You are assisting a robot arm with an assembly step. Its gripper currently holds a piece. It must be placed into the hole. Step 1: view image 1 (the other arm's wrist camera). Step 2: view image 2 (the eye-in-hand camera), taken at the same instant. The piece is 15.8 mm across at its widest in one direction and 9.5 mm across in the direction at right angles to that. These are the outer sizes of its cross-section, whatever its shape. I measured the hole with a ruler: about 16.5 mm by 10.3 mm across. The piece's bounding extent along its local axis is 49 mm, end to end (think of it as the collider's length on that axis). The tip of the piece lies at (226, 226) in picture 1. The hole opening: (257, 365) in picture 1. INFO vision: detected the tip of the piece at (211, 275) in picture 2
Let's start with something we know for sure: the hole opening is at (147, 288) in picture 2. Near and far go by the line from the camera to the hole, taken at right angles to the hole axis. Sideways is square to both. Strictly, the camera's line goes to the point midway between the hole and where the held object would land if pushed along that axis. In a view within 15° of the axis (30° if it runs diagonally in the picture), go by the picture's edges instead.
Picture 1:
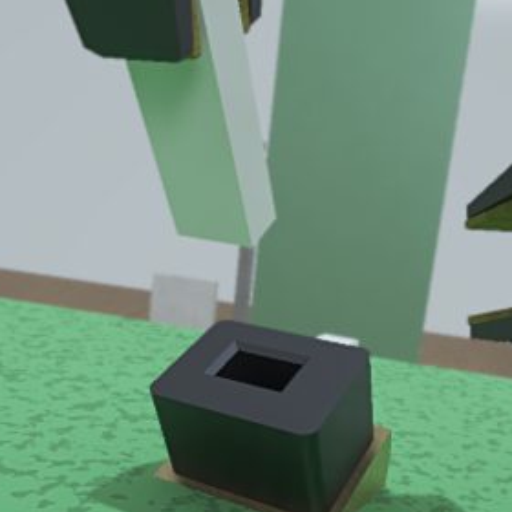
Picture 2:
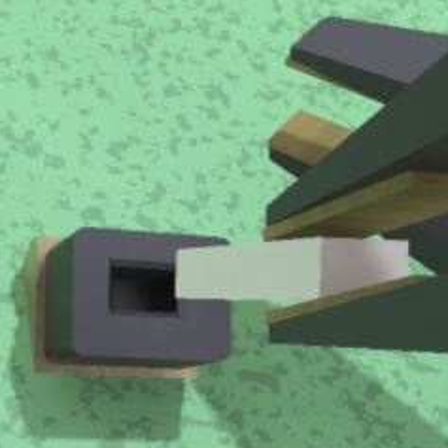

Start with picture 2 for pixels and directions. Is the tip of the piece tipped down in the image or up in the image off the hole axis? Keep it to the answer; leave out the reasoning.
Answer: Up
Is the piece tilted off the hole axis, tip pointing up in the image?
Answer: Yes
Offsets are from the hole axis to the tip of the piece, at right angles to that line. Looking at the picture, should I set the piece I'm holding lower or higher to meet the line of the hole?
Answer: higher
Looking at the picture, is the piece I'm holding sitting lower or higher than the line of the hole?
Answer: lower
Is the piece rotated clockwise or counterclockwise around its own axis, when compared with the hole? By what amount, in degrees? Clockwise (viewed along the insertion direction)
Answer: Counterclockwise, 2°
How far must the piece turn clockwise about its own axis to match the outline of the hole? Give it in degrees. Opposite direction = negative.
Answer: 2
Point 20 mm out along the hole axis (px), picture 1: (243, 284)
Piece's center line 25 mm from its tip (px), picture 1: (195, 94)
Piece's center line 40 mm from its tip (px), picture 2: (328, 271)
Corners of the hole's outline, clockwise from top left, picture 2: (115, 264), (180, 269), (180, 312), (114, 308)
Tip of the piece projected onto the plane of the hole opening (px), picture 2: (148, 299)
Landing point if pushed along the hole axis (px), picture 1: (252, 371)
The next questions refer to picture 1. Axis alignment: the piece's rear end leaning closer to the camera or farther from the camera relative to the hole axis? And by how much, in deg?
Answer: Closer, 9°
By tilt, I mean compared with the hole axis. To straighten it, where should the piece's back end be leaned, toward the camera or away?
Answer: It should be leaned away from the camera.
